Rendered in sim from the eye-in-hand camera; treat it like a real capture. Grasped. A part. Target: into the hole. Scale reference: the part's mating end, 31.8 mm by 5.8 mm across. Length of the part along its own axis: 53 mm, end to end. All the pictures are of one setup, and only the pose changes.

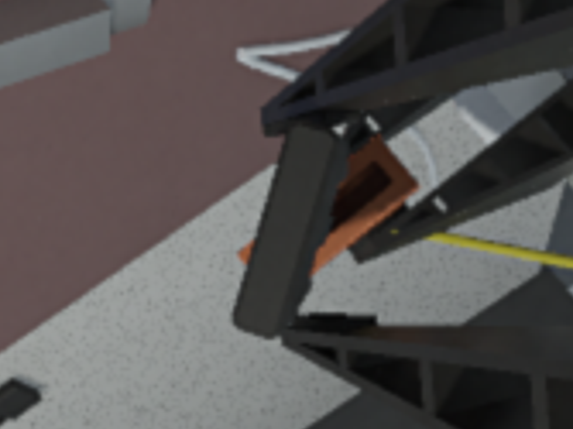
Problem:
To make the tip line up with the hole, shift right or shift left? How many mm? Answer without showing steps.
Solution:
Right, 1.7 mm
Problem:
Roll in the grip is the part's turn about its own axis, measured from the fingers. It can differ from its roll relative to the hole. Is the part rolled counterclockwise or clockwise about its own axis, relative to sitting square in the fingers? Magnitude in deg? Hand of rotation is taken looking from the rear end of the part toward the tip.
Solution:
Clockwise, 22.2 degrees
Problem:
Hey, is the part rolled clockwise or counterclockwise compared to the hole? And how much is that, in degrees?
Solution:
Counterclockwise, 33.4 degrees
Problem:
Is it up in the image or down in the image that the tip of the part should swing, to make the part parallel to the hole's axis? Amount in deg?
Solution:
0.0 degrees
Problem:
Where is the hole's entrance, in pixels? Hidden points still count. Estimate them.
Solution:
(325, 219)
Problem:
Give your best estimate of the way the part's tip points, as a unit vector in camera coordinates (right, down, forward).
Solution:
[0.24, -0.09, 0.97]

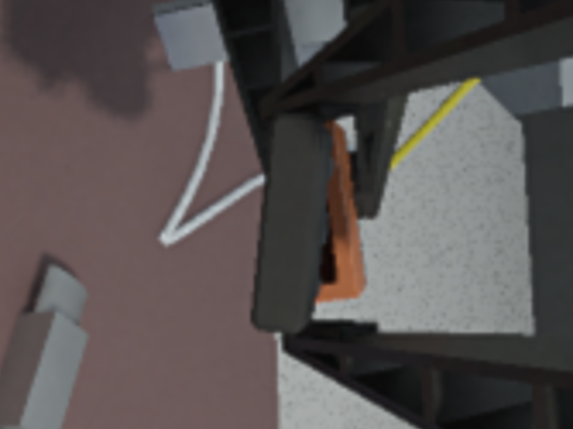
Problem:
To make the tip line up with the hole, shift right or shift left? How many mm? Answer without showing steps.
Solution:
Left, 0.5 mm
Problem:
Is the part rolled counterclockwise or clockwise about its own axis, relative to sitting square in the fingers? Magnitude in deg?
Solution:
Clockwise, 10.8 degrees
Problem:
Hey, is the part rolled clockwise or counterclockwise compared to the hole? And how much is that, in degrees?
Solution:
Clockwise, 13.8 degrees
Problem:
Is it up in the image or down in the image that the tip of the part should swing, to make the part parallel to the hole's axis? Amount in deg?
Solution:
Up, 1.3 degrees
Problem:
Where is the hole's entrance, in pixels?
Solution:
(314, 213)
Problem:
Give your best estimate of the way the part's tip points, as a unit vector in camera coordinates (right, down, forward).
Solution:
[0.22, -0.07, 0.97]

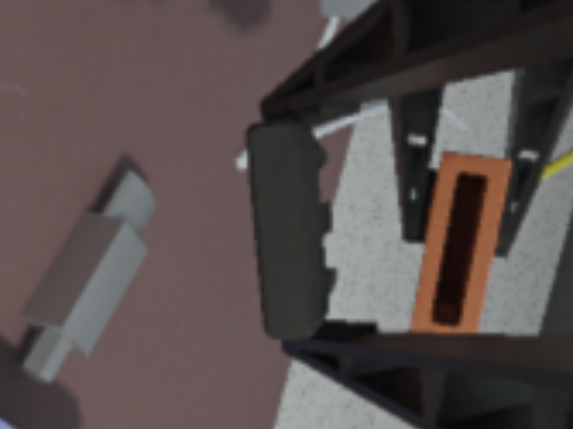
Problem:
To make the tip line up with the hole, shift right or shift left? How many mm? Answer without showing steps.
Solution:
Right, 29.2 mm
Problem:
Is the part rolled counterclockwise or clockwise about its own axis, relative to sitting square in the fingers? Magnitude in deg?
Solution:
Clockwise, 0.2 degrees
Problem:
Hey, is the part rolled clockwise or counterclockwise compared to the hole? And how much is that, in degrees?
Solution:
Counterclockwise, 14.3 degrees
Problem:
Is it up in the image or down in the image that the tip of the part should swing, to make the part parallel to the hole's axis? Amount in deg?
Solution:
Up, 1.5 degrees
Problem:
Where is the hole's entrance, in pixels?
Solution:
(458, 250)
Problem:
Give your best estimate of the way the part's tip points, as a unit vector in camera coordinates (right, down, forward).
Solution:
[0.26, -0.13, 0.96]

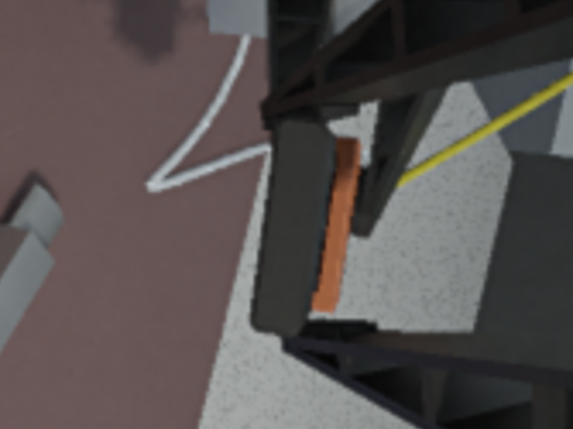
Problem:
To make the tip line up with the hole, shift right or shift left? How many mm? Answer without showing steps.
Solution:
Left, 0.3 mm
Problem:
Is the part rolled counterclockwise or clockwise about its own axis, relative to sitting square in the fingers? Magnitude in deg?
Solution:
Clockwise, 13.2 degrees
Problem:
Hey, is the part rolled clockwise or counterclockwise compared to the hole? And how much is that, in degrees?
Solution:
0.0 degrees
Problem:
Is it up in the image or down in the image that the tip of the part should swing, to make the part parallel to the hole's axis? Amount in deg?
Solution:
0.0 degrees
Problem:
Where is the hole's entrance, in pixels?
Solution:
(314, 222)
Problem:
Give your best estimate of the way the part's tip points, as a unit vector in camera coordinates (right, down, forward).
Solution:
[0.21, -0.09, 0.97]
